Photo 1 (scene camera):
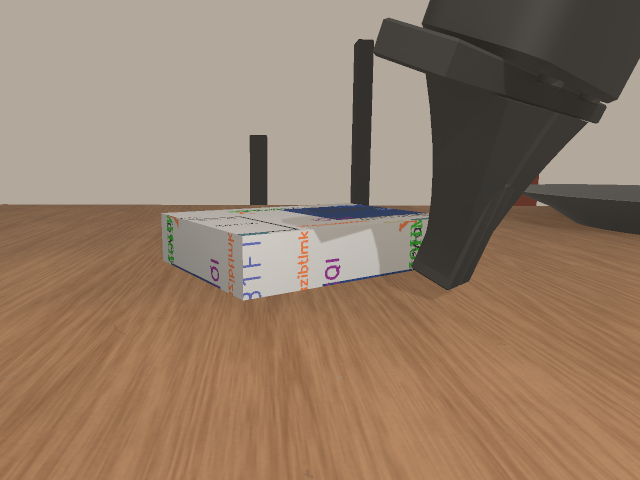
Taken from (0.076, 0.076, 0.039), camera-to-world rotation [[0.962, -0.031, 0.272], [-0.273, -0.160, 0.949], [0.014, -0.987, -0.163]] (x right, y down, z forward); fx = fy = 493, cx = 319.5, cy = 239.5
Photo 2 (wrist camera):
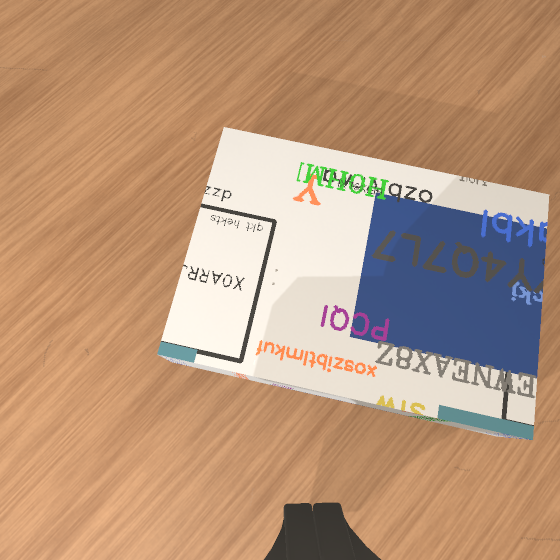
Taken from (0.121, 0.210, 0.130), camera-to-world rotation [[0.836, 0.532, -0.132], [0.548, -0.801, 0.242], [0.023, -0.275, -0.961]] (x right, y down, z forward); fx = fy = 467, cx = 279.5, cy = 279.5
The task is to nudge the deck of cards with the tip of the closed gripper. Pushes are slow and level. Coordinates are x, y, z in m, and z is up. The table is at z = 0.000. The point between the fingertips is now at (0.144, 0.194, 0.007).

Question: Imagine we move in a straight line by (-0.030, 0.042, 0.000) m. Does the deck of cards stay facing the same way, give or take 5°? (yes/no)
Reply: no

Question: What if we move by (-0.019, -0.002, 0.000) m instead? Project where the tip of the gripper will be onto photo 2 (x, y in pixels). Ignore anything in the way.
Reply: (240, 488)

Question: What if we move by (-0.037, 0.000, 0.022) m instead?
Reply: (169, 442)
